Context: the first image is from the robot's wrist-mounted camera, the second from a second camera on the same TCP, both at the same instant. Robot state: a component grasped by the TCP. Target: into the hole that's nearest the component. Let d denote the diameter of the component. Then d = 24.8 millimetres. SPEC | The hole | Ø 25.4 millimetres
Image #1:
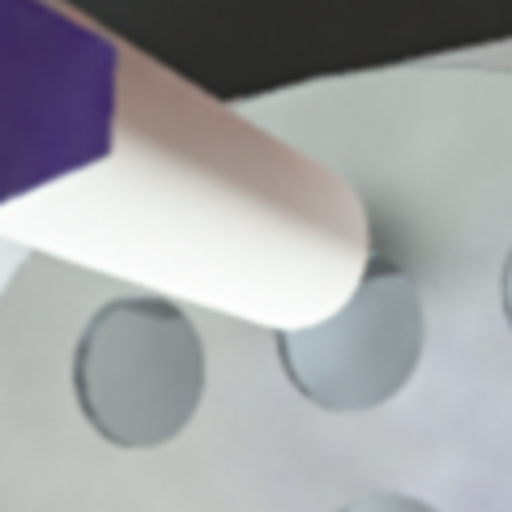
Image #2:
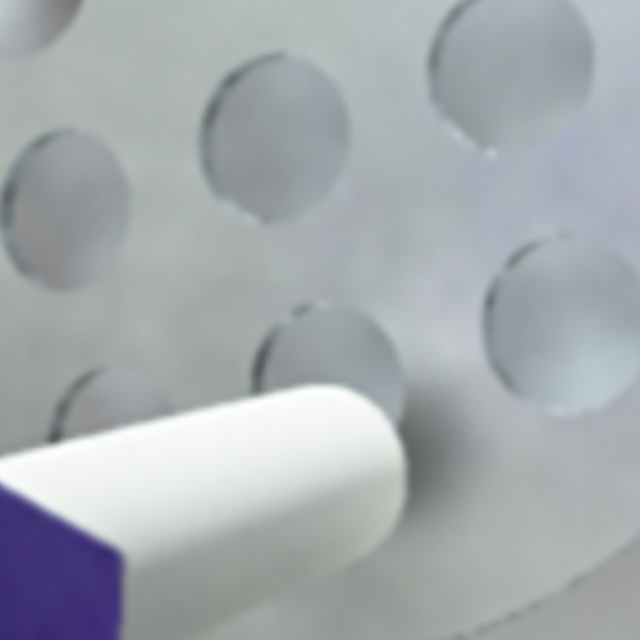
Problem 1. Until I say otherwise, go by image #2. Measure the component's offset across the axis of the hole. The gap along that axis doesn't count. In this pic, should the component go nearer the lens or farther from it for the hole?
Farther
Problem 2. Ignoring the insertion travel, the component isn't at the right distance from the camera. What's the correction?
Move it farther from the camera.
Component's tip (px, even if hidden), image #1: (294, 244)
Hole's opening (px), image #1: (349, 330)
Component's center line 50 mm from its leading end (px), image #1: (145, 175)
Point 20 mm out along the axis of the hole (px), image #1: (301, 316)
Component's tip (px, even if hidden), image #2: (327, 475)
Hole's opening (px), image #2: (326, 388)
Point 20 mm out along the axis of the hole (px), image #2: (270, 399)
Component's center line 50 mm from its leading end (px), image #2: (161, 535)
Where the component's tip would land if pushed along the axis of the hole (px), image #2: (359, 464)
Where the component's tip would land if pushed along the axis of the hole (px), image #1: (324, 257)
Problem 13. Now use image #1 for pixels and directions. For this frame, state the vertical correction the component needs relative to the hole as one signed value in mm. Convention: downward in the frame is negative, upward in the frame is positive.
-9.6 mm
